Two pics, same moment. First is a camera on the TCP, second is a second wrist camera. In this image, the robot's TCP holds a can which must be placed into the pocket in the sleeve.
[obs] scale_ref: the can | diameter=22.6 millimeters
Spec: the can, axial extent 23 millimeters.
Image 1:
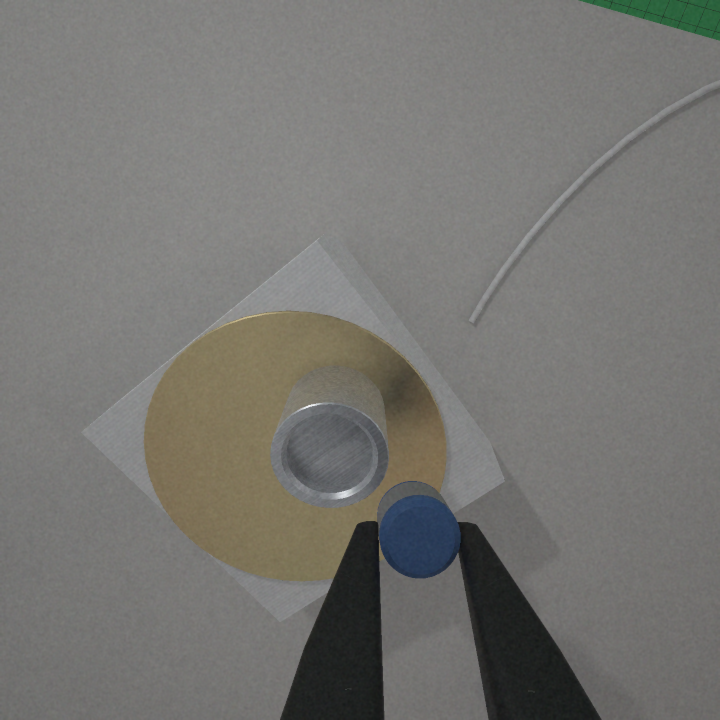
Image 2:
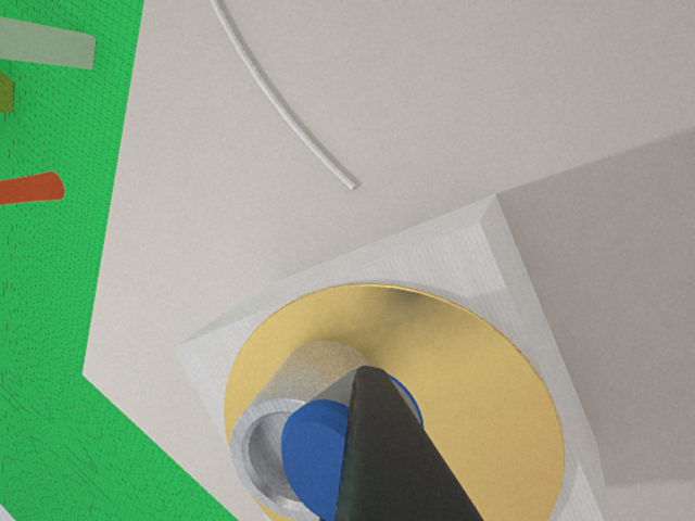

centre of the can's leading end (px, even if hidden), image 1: (411, 514)
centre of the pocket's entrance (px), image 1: (329, 457)
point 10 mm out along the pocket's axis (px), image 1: (327, 474)
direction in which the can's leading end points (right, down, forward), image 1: [-0.01, 0.00, 1.00]
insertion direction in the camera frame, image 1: [0.01, -0.31, 0.95]
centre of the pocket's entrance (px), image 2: (294, 463)
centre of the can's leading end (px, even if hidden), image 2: (379, 412)
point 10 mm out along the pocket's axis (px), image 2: (279, 493)
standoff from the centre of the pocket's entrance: 4 mm
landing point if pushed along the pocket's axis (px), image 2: (382, 401)
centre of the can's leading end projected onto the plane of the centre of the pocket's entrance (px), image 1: (410, 506)

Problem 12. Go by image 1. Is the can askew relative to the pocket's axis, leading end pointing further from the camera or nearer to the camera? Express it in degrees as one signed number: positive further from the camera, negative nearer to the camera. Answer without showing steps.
18

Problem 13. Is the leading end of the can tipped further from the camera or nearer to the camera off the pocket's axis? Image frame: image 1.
further

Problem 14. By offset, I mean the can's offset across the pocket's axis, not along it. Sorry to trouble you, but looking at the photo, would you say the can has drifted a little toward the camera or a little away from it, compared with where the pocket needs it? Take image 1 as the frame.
away

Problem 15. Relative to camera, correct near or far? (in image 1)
Near

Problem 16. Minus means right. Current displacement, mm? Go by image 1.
-26 mm

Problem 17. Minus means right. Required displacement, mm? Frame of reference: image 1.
26 mm

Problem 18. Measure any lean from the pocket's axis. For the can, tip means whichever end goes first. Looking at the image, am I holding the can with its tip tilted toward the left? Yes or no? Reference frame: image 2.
No

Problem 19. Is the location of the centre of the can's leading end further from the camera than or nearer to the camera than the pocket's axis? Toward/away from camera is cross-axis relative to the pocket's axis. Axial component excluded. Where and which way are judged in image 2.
nearer

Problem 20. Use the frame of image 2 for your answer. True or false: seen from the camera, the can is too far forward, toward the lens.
True
